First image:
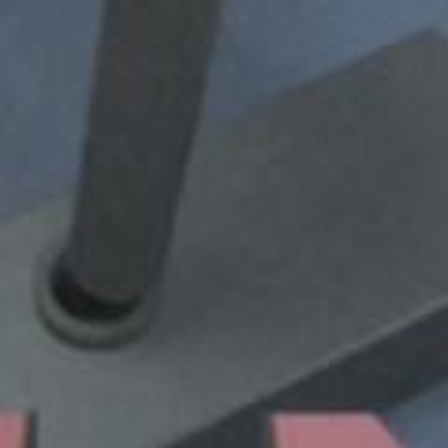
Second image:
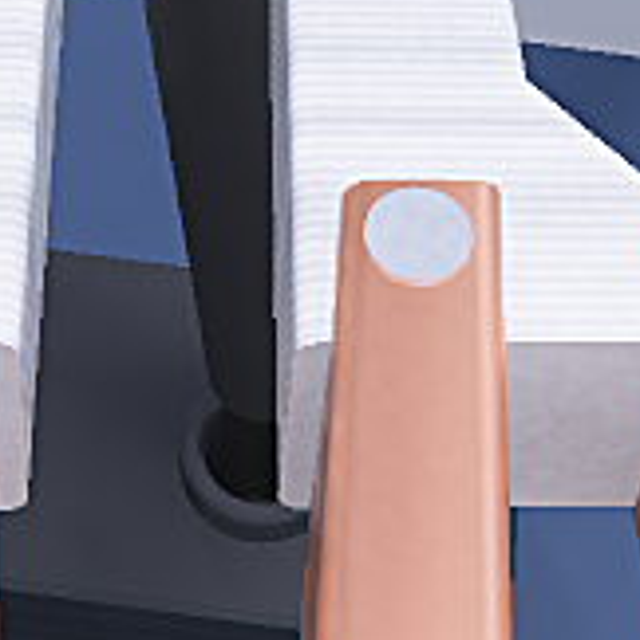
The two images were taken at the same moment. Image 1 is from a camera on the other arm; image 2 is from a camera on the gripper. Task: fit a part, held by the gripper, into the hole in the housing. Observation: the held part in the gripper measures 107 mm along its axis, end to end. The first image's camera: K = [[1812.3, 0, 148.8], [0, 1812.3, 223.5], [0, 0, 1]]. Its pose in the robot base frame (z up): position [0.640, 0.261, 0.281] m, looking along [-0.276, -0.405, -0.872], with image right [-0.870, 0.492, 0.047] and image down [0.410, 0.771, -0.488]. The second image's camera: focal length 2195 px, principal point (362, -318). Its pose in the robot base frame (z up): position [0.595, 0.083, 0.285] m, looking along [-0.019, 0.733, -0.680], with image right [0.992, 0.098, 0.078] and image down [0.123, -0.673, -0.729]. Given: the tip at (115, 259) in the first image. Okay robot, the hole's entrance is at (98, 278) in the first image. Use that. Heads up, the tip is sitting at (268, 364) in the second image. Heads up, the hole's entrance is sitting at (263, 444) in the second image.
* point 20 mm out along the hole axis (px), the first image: (102, 189)
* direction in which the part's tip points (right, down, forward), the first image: [-0.12, 0.56, 0.82]
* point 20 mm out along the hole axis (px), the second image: (274, 326)
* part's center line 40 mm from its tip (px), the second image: (233, 106)
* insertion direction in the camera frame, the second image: [-0.08, 0.73, 0.68]
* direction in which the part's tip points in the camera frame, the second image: [0.03, 0.71, 0.71]
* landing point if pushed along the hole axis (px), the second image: (263, 414)
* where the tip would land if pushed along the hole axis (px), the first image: (113, 296)
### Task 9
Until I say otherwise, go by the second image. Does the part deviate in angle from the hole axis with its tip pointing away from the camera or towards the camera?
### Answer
away
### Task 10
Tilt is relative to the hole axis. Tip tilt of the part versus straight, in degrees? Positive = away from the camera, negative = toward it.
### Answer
+2°
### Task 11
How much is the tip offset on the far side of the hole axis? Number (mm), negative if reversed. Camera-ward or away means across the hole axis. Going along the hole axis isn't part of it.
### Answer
2.8
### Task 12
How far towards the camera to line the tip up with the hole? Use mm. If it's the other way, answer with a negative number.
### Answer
2.8
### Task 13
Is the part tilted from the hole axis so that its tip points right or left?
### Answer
right
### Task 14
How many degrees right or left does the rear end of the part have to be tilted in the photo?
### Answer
6° right.
